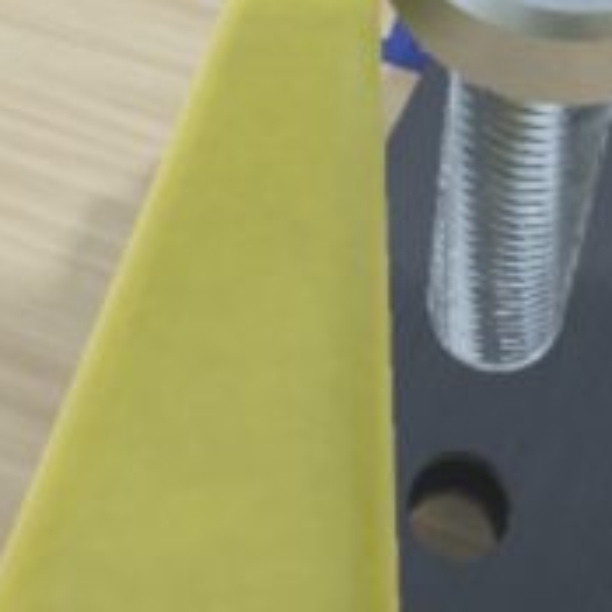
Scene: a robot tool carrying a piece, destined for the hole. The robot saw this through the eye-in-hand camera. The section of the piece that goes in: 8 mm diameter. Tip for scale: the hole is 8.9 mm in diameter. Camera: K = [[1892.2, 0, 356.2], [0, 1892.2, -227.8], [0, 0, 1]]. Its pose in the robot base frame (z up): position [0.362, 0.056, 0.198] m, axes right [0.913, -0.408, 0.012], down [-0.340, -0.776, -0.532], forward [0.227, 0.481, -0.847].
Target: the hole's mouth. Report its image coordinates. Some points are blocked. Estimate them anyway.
(459, 504)

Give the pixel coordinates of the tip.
(494, 308)

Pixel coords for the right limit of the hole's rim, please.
(511, 505)

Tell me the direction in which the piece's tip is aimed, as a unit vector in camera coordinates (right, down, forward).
[0.00, 0.60, 0.80]

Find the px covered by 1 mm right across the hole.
11.8

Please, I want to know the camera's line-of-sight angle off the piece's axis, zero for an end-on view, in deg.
21 deg

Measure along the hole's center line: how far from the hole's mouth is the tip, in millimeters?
Can't tell exactly from nearly end-on: about 55 to 73 mm. A side view would settle it.

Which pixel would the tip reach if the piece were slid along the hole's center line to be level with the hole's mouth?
(444, 506)

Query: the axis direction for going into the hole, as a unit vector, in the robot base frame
[0.00, 0.00, -1.00]

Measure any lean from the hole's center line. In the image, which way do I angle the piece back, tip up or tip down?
Tip up

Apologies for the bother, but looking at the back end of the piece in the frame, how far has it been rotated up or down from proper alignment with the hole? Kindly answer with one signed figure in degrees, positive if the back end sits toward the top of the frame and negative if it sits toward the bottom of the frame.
+5°

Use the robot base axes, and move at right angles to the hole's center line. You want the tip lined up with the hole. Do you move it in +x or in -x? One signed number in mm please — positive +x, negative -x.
1.2

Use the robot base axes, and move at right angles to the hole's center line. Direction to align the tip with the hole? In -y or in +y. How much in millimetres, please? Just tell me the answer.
-y, 0.4 mm

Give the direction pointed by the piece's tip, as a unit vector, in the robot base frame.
[-0.03, -0.08, -1.00]
